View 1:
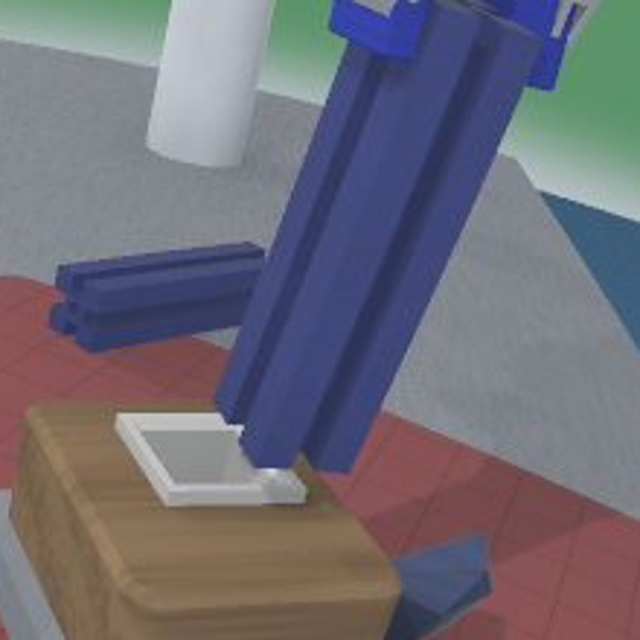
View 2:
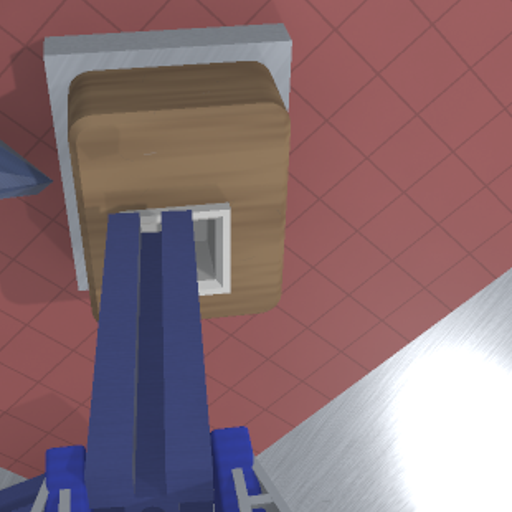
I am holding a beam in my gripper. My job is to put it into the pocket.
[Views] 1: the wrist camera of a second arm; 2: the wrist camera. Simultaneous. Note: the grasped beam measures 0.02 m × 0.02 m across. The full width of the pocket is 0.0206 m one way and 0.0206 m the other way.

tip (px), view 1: [280, 436]
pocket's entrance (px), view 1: [210, 449]
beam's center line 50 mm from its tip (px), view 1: [383, 191]
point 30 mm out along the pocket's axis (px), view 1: [246, 305]
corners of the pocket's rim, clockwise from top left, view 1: [142, 422], [237, 423], [281, 478], [181, 479]
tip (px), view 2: [153, 247]
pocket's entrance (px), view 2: [178, 257]
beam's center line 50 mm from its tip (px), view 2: [152, 379]
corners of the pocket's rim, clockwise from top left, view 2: [136, 229], [216, 222], [216, 283], [142, 290]
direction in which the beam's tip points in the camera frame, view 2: [-0.08, -0.55, 0.83]
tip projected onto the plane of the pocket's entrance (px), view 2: [150, 224]
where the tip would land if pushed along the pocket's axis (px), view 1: [267, 481]

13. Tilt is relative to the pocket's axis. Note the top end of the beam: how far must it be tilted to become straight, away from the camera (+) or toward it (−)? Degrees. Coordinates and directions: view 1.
2.9°

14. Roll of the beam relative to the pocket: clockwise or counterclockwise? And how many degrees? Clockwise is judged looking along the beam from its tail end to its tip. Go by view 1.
counterclockwise, 0.1°

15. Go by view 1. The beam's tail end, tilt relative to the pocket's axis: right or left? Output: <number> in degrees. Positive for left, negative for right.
-6.6

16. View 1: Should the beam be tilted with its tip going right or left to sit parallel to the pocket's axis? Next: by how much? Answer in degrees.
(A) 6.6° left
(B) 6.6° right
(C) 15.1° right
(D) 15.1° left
B

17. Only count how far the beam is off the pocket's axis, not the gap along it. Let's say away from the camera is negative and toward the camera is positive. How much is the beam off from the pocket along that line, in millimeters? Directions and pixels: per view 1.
+6.2 mm
